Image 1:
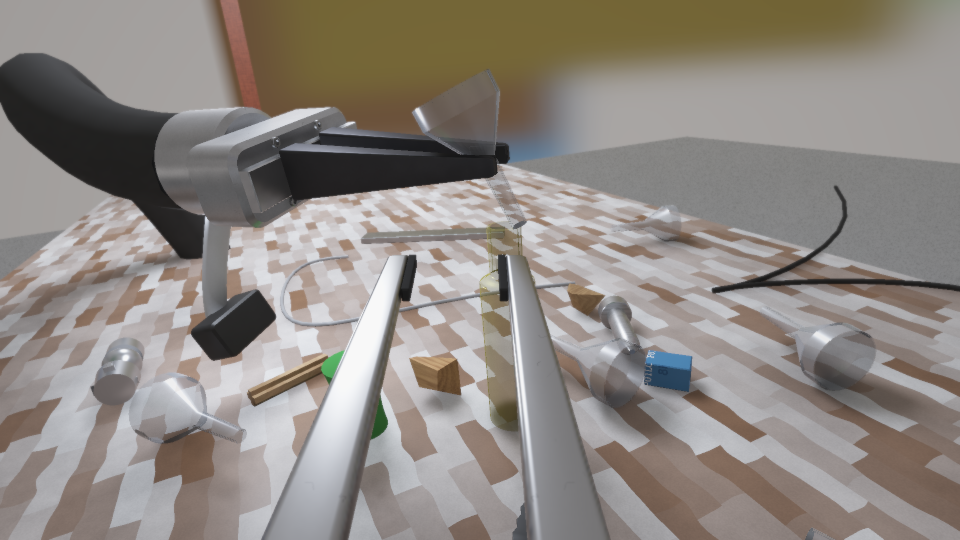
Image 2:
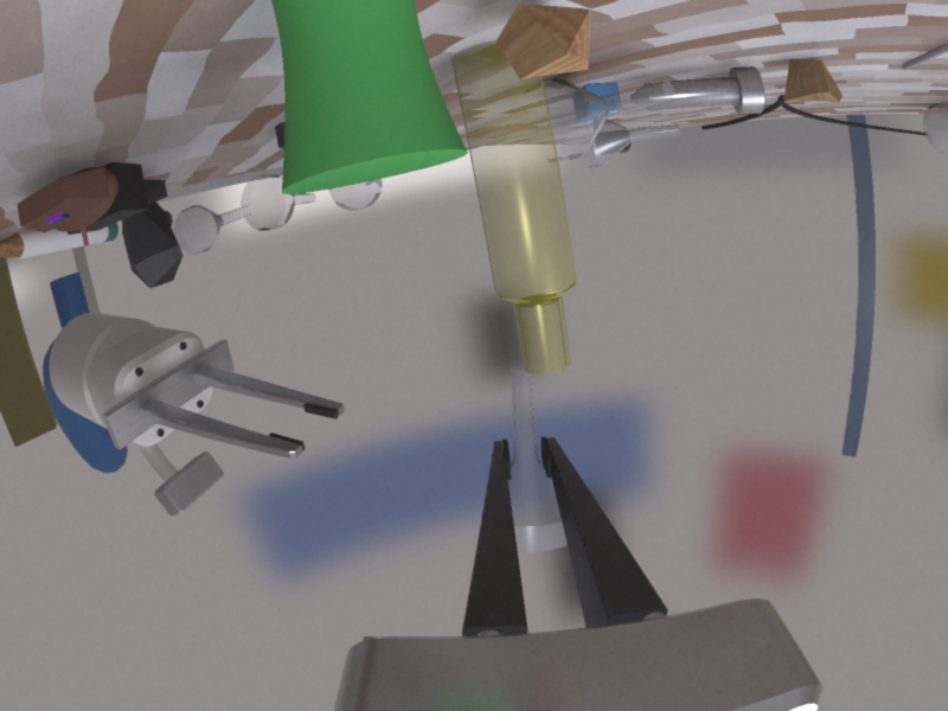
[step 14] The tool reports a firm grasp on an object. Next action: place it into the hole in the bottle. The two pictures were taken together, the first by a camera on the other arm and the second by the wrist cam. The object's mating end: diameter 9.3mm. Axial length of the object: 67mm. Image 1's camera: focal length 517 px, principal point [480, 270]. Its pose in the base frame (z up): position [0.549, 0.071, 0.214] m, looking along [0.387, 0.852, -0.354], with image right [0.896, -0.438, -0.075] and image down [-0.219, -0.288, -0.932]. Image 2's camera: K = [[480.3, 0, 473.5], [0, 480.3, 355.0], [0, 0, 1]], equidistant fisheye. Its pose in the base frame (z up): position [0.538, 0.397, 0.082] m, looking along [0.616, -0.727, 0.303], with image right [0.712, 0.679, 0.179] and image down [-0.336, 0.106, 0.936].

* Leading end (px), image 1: [519, 225]
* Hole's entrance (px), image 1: [503, 225]
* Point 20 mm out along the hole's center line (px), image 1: [501, 185]
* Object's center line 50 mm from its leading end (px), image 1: [469, 127]
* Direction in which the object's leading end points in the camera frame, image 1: [0.47, 0.84, 0.28]
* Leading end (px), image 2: [520, 368]
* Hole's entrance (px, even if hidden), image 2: [547, 366]
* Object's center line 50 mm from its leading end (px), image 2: [527, 495]
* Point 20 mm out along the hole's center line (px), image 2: [554, 415]
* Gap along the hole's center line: 3 mm
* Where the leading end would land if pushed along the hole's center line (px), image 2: [519, 360]
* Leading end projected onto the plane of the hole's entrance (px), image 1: [520, 231]
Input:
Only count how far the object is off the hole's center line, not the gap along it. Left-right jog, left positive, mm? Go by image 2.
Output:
-10 mm
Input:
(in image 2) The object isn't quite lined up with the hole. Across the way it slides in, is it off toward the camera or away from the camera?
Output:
away
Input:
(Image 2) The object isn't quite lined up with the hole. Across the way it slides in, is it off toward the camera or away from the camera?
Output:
away
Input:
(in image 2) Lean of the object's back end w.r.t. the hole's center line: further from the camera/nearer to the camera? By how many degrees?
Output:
Nearer, 23 deg
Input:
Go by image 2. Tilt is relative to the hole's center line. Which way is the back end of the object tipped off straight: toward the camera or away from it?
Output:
The back end is tipped toward the camera.
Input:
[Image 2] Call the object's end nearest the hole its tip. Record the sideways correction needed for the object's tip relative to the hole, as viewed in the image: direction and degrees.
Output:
Left, 5°
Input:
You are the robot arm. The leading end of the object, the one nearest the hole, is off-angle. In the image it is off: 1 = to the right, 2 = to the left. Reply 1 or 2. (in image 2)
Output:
1
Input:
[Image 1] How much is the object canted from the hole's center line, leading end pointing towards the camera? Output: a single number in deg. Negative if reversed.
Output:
1
